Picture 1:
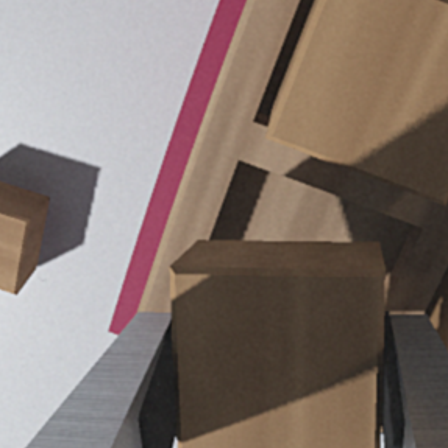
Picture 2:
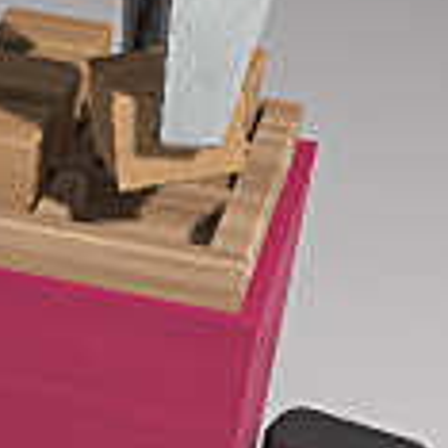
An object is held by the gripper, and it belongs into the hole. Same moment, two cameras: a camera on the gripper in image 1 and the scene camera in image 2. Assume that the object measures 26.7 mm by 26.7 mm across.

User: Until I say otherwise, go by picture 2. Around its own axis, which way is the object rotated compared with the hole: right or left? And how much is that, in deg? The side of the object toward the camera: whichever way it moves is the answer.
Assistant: 21.4° right

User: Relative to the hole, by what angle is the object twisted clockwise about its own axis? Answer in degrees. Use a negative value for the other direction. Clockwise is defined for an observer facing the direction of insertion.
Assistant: -21.4

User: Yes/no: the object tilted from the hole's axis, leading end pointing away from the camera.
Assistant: Yes

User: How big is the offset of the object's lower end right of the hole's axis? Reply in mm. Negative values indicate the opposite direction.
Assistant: 3

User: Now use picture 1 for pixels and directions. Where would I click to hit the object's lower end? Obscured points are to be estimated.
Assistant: [288, 327]

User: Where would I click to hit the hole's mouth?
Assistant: [296, 278]

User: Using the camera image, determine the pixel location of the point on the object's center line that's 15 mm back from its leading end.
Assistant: [280, 357]

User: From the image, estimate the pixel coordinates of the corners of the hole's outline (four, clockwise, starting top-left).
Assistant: [238, 159], [423, 228], [349, 382], [178, 323]

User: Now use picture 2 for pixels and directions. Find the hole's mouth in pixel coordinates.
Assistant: [147, 209]

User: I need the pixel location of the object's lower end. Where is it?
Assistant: [168, 160]

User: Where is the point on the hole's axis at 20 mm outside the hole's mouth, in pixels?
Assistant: [161, 122]

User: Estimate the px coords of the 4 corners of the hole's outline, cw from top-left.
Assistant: [88, 174], [228, 200], [209, 247], [62, 219]

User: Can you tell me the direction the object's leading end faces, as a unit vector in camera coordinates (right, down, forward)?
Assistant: [0.16, 0.89, 0.44]

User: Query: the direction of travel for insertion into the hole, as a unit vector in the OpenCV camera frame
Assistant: [-0.07, 0.91, 0.41]

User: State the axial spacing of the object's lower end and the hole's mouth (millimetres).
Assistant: 12

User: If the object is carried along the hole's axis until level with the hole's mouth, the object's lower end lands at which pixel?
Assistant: [159, 211]

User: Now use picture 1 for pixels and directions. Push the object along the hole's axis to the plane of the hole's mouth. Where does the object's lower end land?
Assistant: [291, 291]
